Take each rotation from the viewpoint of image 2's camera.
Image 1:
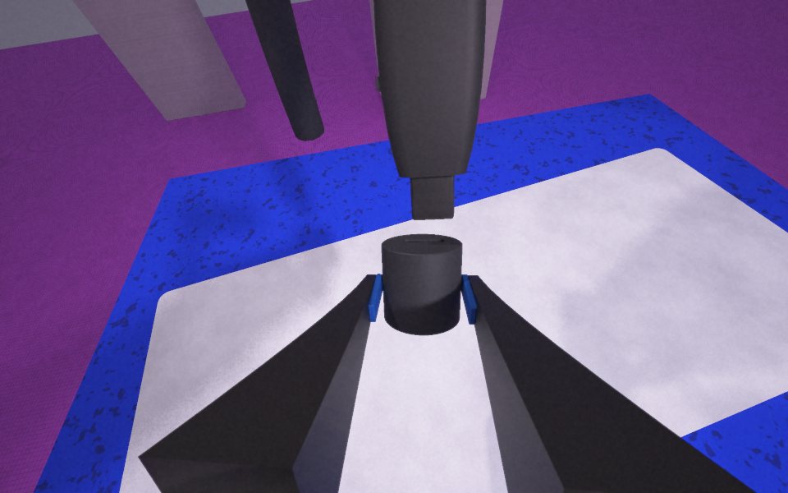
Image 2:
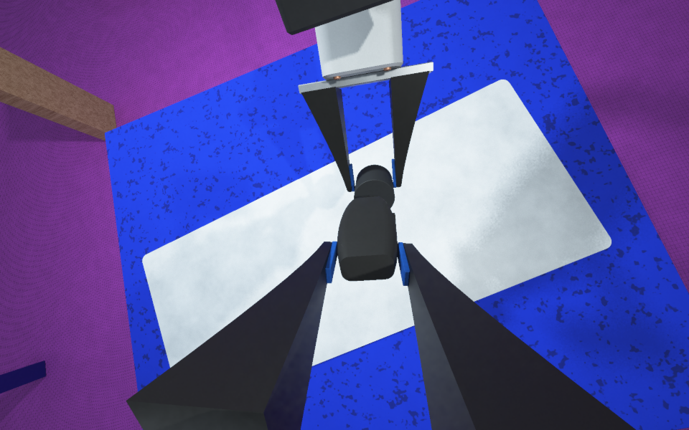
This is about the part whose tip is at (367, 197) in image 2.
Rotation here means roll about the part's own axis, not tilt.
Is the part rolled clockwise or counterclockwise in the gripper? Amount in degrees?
counterclockwise, 6°
